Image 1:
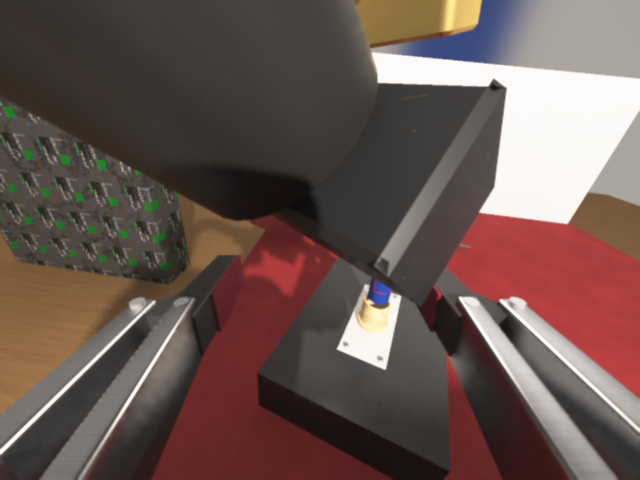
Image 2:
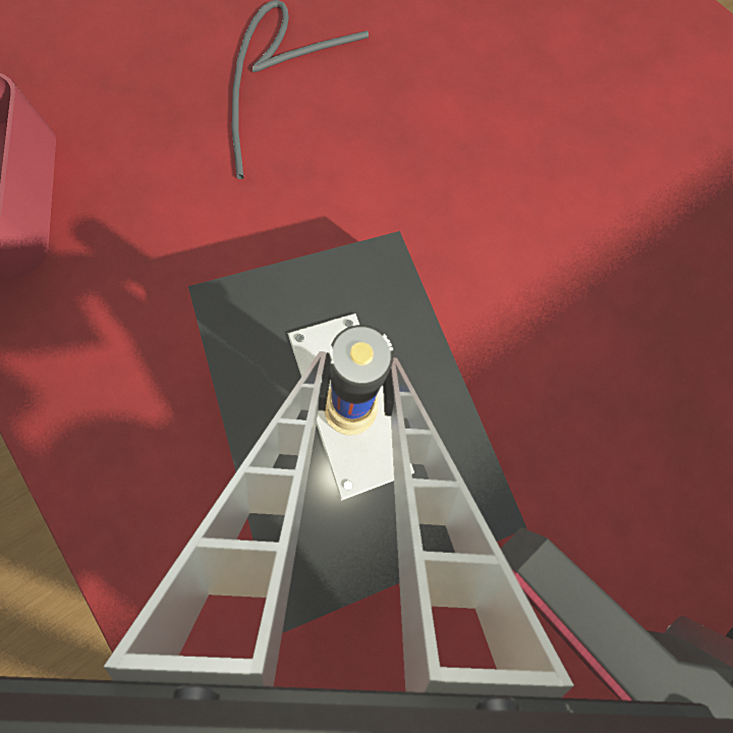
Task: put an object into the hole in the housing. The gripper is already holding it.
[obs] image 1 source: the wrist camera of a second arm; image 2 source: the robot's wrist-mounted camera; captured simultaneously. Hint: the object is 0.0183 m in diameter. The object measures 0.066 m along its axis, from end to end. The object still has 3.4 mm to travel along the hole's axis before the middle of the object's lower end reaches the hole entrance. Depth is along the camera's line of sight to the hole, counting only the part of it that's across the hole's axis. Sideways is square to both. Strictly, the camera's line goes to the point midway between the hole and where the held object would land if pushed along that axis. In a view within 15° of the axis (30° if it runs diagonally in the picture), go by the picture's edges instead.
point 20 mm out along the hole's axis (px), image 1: (382, 282)
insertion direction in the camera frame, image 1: [-0.10, 0.87, 0.48]
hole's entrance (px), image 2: (352, 399)
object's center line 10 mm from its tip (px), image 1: (380, 288)
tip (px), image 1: (378, 297)
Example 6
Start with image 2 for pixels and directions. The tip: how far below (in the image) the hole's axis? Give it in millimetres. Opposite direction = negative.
0.3
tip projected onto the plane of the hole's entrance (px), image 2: (352, 400)
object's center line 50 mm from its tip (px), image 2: (358, 368)
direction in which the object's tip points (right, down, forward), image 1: [-0.09, 0.87, 0.48]
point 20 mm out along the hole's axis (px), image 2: (354, 389)
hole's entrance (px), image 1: (377, 300)
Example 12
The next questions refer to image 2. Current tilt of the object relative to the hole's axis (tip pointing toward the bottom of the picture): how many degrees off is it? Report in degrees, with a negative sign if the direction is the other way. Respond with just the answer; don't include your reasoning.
-0.3
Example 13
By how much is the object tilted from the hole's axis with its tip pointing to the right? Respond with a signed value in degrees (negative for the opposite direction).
-0.2
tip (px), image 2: (352, 398)
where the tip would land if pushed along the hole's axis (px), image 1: (377, 300)
